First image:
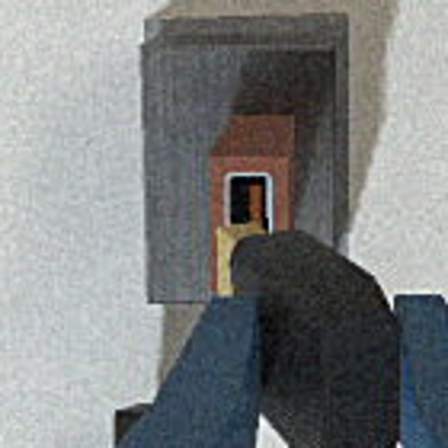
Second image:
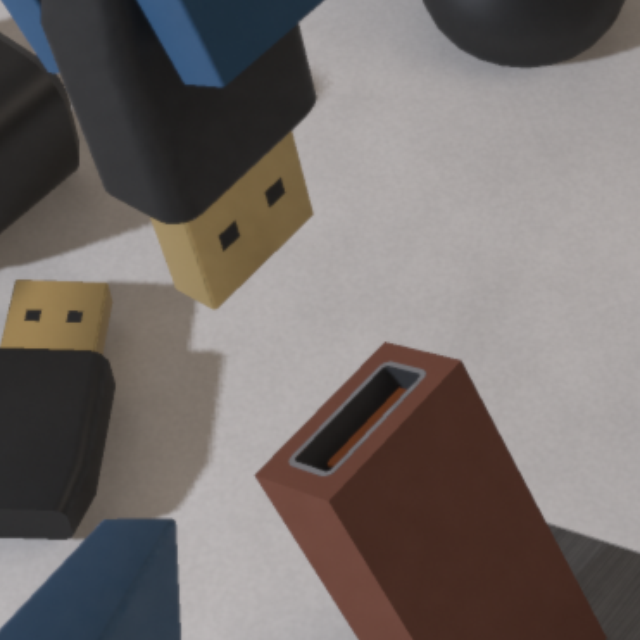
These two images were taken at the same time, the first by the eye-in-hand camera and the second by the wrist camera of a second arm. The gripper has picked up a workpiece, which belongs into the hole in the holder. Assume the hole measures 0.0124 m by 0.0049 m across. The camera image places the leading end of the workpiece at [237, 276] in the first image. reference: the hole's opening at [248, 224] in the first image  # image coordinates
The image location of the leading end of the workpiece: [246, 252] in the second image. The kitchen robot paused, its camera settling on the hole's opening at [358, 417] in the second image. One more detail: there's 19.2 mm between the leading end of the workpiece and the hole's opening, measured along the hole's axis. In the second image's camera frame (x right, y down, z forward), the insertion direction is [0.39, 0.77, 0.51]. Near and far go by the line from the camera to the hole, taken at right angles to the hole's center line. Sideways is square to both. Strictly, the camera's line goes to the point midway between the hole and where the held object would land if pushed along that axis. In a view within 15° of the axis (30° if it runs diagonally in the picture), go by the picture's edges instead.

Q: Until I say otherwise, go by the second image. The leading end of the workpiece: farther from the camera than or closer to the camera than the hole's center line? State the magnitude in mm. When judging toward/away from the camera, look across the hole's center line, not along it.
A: Closer, 0.4 mm
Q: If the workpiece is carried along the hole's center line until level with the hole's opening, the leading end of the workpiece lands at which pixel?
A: [347, 426]
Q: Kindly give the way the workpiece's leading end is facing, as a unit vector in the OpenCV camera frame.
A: [0.11, 0.66, 0.75]
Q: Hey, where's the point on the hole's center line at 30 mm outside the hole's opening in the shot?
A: [194, 133]
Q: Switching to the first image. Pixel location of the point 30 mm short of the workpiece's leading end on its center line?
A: [341, 371]
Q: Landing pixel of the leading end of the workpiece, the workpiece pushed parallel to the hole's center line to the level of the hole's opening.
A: [247, 233]
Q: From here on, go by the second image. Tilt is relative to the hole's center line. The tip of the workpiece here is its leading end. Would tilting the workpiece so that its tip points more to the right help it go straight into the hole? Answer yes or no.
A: yes
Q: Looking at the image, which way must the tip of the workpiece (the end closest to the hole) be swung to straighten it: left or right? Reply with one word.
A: right
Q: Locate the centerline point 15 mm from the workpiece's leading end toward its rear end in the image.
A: [203, 115]
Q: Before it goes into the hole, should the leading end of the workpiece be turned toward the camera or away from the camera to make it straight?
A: toward
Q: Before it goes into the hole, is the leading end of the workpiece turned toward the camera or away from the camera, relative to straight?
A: away
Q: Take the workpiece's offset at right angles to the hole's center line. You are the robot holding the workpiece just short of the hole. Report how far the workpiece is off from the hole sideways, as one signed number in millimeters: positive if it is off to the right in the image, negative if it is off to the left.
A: -1.1 mm
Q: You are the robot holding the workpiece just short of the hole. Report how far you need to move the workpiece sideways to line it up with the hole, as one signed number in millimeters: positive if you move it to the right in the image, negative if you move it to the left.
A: +1.1 mm
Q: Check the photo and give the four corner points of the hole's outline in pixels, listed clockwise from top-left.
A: [385, 365], [422, 374], [328, 473], [292, 460]
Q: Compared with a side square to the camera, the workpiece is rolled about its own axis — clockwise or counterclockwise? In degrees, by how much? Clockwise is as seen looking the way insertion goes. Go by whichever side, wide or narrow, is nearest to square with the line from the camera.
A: Counterclockwise, 36 degrees
